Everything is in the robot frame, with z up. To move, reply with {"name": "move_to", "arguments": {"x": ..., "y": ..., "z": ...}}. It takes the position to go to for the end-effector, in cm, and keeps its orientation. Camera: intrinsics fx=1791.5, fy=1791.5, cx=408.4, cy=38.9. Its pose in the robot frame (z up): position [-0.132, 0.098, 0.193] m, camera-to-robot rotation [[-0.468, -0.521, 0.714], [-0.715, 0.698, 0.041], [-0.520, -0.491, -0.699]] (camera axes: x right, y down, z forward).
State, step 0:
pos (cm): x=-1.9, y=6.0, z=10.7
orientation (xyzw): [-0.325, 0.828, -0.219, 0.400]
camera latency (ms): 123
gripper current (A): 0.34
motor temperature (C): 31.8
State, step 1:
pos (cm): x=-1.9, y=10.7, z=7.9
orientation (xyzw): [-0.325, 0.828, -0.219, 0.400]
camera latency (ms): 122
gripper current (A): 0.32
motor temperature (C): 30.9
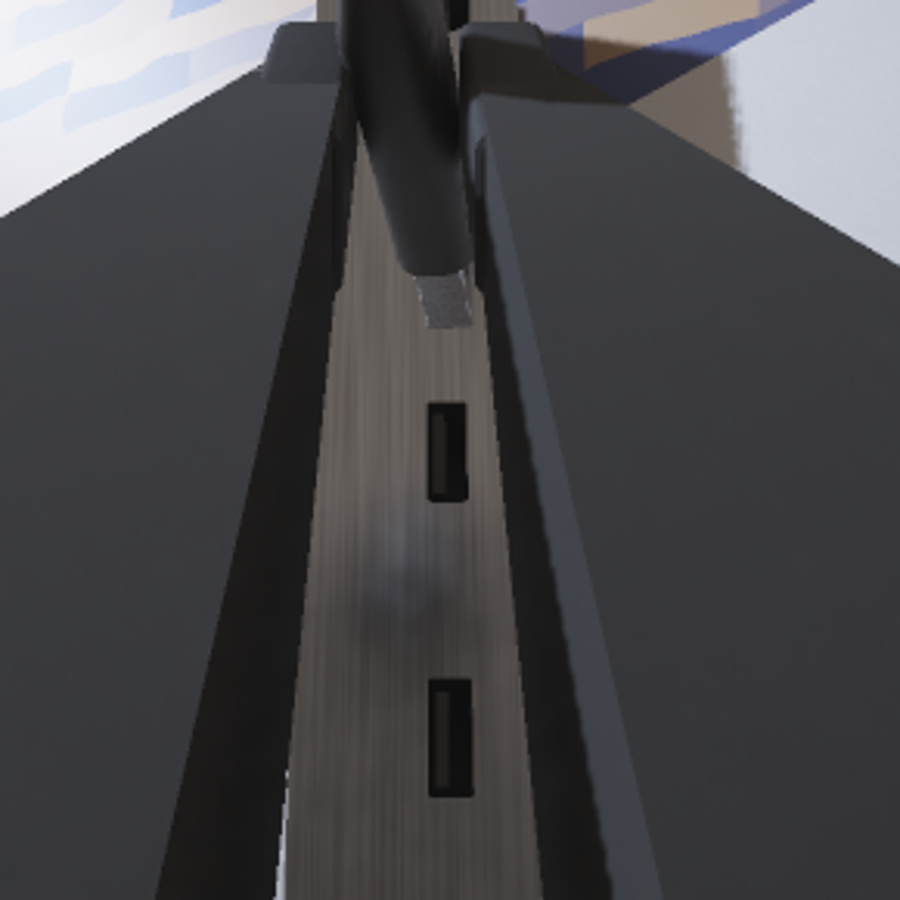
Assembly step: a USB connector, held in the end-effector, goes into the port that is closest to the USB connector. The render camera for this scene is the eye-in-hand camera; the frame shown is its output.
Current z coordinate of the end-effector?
7.9 cm
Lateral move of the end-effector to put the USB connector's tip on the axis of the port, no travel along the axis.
{"name": "move_to", "arguments": {"x": -2.2, "y": 10.9, "z": 7.9}}
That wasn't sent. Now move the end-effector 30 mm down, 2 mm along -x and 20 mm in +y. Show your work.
Now at x=-1.9, y=10.7, z=7.9
Move by x=-0.2, y=2.0, z=-3.0
x: -1.9 - 0.2 = -2.1
y: 10.7 + 2.0 = 12.7
z: 7.9 - 3.0 = 4.9
Answer: {"name": "move_to", "arguments": {"x": -2.1, "y": 12.7, "z": 4.9}}
